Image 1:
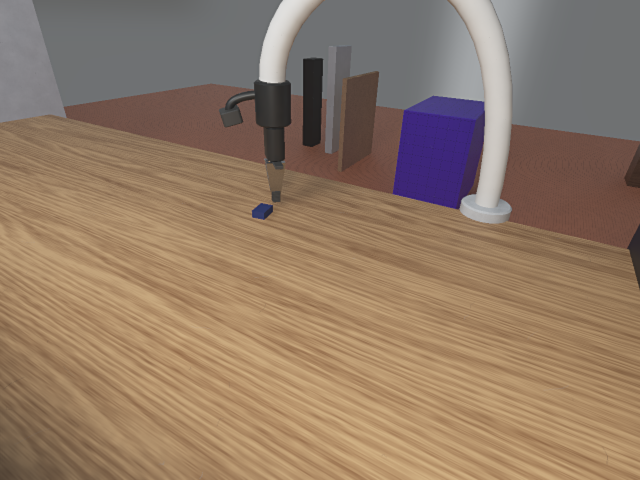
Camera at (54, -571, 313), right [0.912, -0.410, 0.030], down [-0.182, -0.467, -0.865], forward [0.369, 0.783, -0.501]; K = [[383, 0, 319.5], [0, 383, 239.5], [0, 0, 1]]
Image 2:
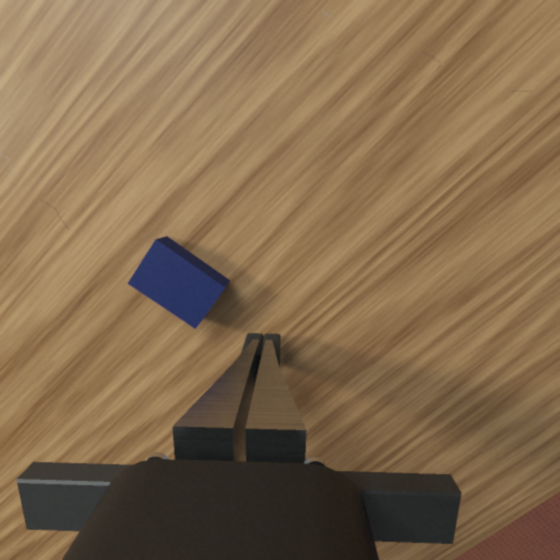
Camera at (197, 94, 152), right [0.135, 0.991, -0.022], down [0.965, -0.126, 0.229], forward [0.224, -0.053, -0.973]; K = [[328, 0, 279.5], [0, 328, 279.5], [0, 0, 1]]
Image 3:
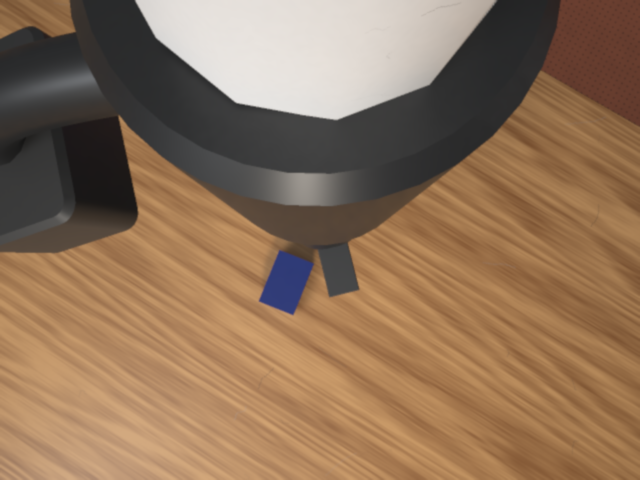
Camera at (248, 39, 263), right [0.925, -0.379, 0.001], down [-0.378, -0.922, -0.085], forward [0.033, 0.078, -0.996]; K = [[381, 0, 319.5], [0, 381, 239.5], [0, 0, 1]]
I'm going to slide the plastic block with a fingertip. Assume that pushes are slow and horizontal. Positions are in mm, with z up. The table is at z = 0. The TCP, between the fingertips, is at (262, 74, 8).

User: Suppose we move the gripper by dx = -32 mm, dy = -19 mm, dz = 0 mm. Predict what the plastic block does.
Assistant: It slides, and turns counterclockwise by about 20° (seen from above).

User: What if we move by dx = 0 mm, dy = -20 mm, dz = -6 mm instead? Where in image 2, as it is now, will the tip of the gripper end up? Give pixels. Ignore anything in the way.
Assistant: (225, 347)
